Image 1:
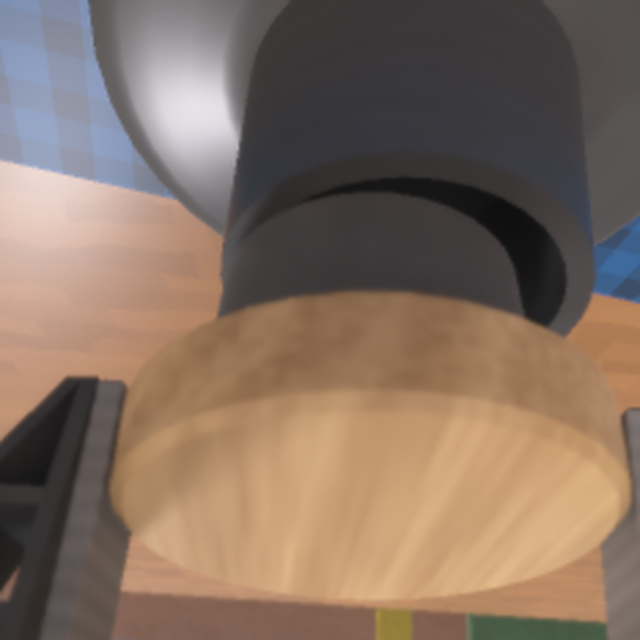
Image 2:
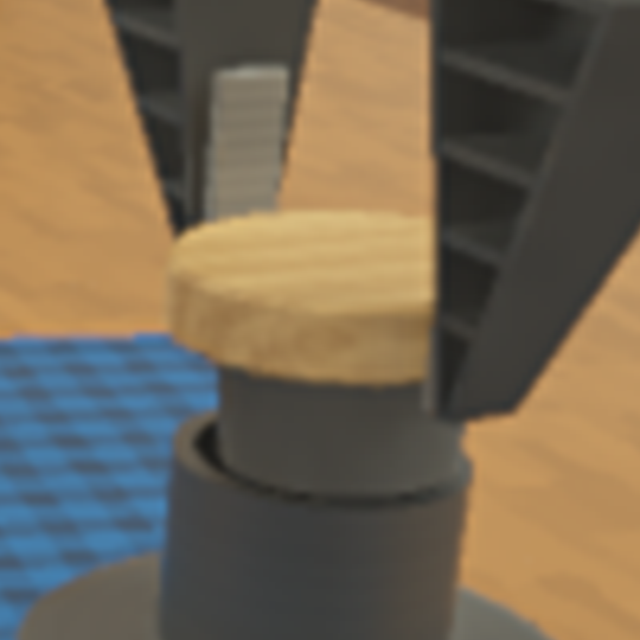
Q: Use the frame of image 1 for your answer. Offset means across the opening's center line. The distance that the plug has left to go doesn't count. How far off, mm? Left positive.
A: 3.6 mm

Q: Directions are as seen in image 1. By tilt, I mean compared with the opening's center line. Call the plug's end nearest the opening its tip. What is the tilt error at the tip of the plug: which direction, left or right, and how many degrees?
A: Left, 3°

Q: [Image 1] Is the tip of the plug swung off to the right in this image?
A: No.

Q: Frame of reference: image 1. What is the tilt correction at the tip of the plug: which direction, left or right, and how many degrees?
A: Right, 3°

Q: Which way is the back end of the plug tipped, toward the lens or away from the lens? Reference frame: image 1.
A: Toward the lens
